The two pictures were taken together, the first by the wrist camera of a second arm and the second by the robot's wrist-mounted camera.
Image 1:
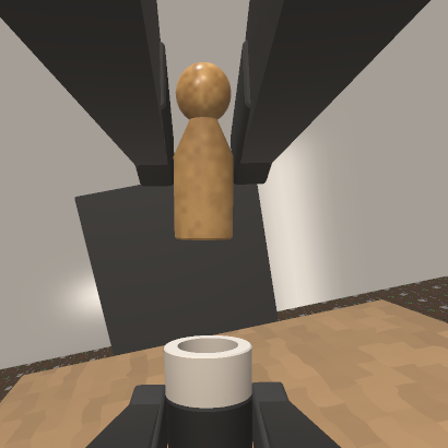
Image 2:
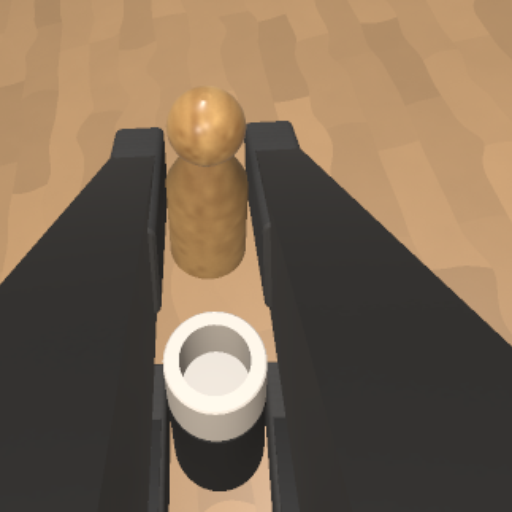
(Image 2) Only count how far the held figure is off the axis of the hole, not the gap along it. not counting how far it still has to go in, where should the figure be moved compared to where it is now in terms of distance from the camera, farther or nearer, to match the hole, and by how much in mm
nearer, 10.1 mm
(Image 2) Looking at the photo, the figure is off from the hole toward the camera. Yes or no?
No
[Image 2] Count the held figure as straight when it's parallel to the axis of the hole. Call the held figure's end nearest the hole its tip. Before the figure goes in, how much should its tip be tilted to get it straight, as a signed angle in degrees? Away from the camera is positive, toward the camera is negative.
-2°
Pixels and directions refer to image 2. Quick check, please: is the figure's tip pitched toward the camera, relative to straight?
No
